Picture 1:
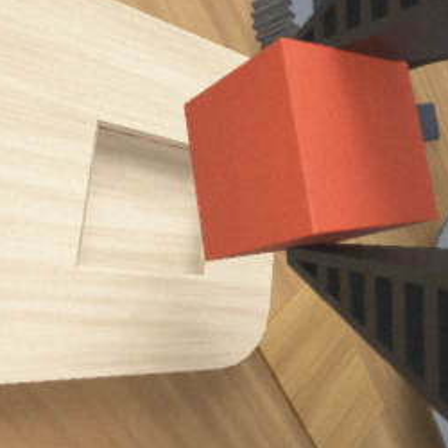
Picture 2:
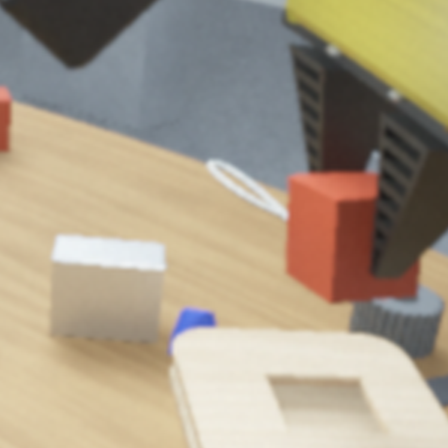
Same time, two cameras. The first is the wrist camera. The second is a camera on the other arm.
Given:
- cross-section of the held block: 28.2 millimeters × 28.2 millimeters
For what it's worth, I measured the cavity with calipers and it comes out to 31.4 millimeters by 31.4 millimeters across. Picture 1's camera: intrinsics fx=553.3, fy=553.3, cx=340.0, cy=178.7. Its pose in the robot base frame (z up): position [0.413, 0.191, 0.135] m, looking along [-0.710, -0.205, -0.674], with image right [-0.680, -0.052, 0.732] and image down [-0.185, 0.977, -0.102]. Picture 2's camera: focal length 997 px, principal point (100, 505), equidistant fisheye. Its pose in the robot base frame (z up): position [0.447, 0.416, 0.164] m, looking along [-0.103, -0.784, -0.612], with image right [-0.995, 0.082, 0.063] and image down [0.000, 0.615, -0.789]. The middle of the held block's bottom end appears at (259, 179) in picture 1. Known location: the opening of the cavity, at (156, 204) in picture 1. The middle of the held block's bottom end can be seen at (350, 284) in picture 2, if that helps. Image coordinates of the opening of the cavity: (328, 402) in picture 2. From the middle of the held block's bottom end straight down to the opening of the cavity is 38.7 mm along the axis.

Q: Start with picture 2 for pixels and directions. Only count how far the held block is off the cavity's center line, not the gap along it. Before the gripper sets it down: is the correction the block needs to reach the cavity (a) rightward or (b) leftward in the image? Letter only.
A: a
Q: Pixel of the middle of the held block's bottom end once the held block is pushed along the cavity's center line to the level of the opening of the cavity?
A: (326, 399)
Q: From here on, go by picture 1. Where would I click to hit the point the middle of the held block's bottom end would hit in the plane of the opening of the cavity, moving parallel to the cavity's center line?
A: (157, 196)
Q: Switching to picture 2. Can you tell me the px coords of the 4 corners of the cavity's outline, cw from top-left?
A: (266, 374), (361, 377), (392, 433), (290, 431)
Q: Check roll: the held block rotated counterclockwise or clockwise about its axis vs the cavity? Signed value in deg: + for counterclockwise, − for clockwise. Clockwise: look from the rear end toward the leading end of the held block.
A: 11
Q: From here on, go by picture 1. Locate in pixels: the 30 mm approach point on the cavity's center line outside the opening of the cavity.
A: (232, 193)
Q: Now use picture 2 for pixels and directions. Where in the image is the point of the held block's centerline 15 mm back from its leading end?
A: (353, 233)
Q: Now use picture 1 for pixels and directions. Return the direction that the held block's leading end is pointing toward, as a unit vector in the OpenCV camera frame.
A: [-0.67, 0.23, 0.70]
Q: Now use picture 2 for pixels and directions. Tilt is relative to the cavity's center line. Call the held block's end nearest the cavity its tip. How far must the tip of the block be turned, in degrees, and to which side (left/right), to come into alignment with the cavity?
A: 7 degrees, left
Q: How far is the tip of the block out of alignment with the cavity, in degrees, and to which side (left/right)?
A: 7 degrees, right
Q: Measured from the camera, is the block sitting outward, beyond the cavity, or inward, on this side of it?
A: Outward
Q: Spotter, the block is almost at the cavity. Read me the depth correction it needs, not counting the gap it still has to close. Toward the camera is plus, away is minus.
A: +1.8 mm
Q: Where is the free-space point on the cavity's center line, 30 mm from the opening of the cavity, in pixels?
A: (347, 314)
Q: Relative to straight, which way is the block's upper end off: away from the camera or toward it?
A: Its upper end is off away from the camera.
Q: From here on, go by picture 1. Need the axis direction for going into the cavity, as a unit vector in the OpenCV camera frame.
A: [-0.73, 0.10, 0.67]
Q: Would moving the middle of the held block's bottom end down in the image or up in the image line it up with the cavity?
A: Down
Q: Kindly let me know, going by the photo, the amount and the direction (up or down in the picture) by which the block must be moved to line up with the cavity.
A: Down, 1.9 mm
